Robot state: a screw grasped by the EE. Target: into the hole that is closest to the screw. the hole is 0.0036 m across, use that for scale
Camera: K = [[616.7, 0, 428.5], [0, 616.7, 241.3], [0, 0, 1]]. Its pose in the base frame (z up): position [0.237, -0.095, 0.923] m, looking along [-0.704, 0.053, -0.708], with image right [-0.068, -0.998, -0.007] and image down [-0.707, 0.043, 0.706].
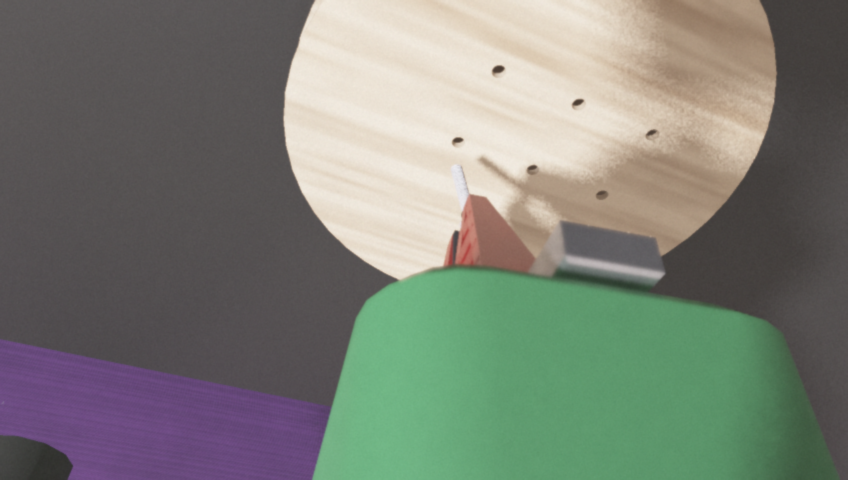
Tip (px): x=456, y=168
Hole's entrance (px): x=458, y=142
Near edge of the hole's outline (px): x=457, y=136
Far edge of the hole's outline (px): x=458, y=147
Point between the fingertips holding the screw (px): x=466, y=222
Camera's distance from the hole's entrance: 16.8 cm
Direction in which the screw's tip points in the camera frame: [-0.15, -0.75, 0.64]
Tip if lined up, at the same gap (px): x=459, y=174
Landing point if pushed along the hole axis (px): x=455, y=136
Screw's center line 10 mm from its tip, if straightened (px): x=457, y=194

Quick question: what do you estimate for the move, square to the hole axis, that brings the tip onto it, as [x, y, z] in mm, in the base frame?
[-2.0, -0.7, 0.0]

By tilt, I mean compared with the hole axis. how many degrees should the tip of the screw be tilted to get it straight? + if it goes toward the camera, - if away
-5°

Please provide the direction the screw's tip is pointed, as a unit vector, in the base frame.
[0.09, 0.16, -0.98]

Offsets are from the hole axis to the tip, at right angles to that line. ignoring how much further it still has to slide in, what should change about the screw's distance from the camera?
make it farther

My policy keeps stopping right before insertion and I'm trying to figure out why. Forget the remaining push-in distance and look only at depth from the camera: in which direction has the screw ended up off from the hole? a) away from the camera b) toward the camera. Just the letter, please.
b

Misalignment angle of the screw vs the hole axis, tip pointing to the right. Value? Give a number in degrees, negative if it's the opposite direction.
-9

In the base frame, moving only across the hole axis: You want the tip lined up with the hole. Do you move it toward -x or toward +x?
-x
